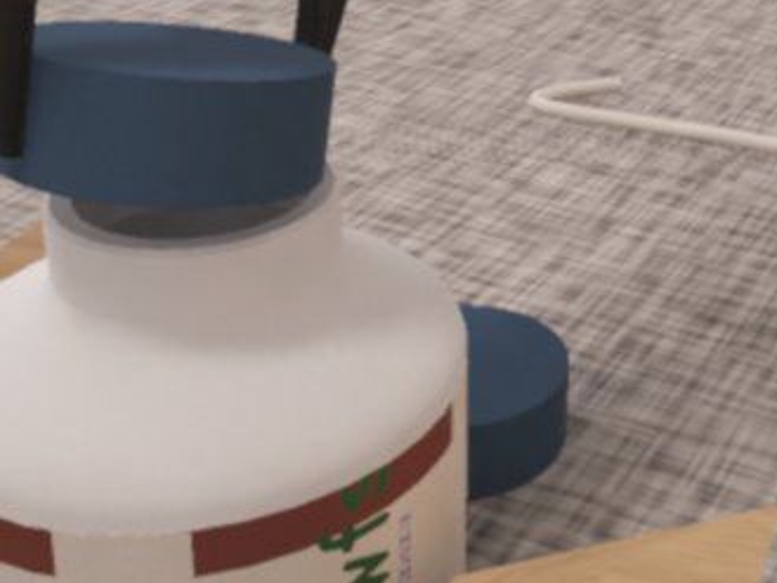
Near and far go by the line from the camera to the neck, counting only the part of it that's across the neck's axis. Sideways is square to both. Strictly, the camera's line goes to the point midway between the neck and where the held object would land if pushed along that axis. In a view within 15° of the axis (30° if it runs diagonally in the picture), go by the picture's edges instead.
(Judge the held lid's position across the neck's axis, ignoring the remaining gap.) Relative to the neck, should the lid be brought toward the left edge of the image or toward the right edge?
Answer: It should be brought toward the right edge.
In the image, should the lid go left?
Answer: No
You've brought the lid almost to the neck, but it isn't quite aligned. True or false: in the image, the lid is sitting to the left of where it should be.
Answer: True
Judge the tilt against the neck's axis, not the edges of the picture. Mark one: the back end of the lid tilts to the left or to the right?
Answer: right
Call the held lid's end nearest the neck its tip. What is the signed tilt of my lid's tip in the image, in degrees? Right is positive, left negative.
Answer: -9°
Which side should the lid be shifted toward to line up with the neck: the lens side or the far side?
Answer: the far side
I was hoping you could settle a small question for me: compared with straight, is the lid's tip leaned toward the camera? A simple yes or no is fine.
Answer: Yes
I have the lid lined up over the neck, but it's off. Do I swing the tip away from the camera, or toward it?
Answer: Away from the camera.
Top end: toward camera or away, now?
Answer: away
